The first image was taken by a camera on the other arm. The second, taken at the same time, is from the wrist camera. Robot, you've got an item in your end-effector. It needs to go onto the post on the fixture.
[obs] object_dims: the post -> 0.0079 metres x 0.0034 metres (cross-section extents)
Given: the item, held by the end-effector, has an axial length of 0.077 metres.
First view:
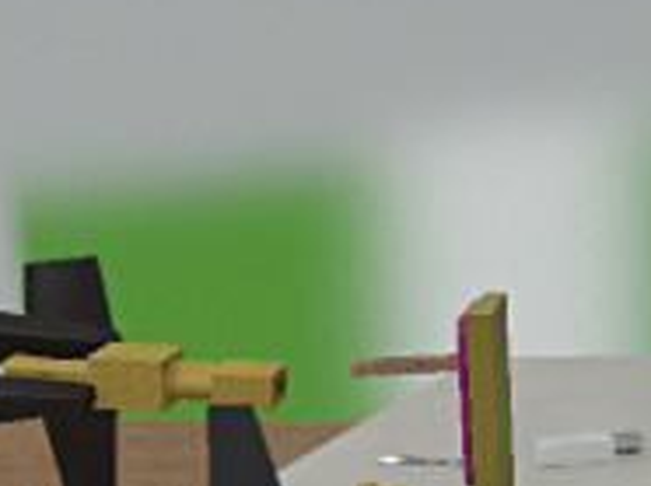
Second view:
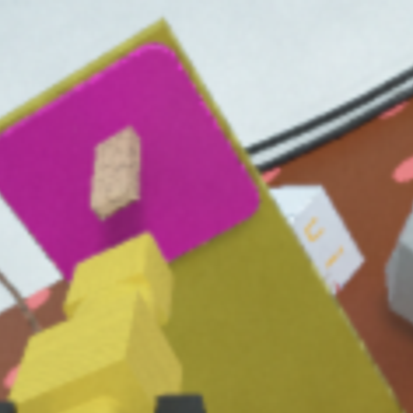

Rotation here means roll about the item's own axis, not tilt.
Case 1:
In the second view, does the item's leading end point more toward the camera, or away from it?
away

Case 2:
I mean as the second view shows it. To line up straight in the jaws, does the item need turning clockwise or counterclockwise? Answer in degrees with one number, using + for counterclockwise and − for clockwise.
-23.4
